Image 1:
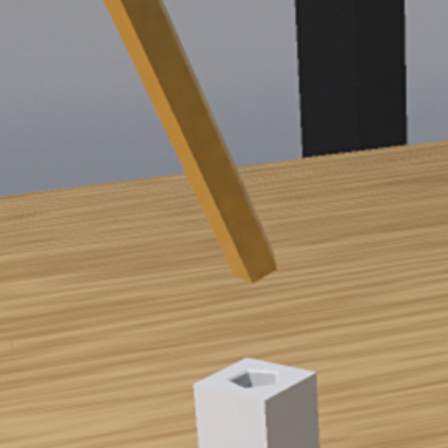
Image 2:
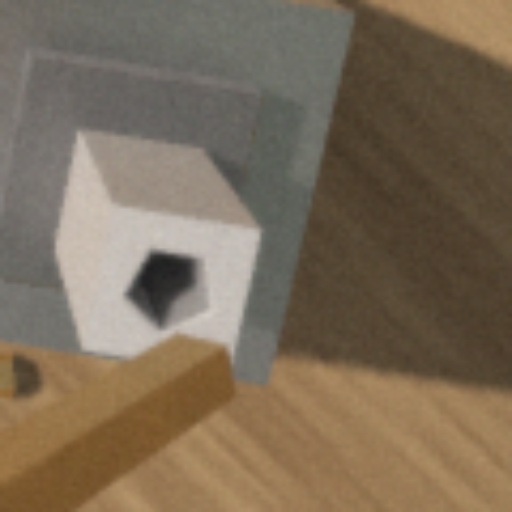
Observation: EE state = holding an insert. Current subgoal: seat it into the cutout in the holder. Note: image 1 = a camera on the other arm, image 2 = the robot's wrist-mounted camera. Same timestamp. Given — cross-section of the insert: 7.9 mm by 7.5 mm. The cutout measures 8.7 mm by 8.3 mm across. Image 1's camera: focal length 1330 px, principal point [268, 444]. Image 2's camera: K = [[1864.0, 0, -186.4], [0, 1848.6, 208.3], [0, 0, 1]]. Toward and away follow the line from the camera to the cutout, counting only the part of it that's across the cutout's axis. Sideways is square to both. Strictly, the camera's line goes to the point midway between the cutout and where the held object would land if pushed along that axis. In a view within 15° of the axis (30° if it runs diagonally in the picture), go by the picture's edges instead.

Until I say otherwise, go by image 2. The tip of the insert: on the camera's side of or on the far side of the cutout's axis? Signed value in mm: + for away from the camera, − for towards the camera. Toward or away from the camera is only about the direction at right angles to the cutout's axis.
1.6

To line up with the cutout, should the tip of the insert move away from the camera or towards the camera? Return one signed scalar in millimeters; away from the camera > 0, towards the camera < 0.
-1.6

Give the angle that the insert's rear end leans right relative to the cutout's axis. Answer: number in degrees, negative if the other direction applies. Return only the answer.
-22

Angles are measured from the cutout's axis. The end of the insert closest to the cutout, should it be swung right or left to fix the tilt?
It should be swung left.

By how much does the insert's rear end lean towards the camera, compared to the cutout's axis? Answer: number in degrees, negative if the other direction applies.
17

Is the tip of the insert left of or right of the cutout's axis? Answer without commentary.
Left

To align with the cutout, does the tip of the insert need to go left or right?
Right
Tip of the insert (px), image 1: [256, 267]
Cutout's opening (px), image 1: [255, 378]
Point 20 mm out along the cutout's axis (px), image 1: [247, 268]
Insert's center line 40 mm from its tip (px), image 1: [166, 68]
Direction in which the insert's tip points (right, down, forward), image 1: [0.33, 0.65, 0.69]
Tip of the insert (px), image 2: [196, 373]
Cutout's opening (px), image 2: [171, 290]
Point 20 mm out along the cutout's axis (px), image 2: [200, 351]
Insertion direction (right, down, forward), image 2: [0.05, -0.24, 0.97]
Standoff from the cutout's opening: 20.4 mm
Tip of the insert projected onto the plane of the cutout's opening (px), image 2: [167, 309]
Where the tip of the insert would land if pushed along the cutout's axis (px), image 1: [264, 380]

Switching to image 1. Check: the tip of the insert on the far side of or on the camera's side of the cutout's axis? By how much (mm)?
Camera's side, 1.3 mm

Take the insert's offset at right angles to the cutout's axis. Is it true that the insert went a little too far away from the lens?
No
